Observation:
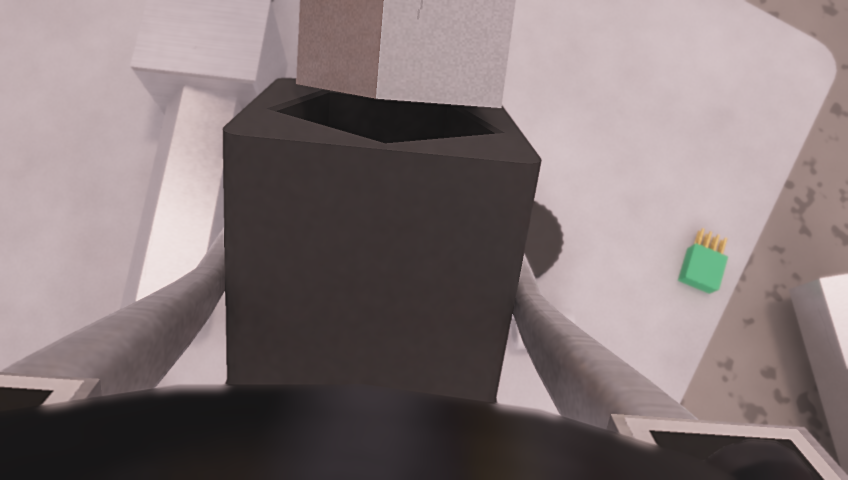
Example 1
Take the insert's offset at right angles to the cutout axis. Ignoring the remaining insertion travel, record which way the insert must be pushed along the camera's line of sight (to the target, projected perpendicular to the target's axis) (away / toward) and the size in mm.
Toward, 4 mm
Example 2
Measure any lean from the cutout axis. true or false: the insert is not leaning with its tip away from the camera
true
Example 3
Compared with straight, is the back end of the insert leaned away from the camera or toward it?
Away from the camera
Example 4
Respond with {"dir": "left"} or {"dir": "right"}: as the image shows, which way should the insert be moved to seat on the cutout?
{"dir": "left"}
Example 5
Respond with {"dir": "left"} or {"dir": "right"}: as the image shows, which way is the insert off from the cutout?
{"dir": "right"}
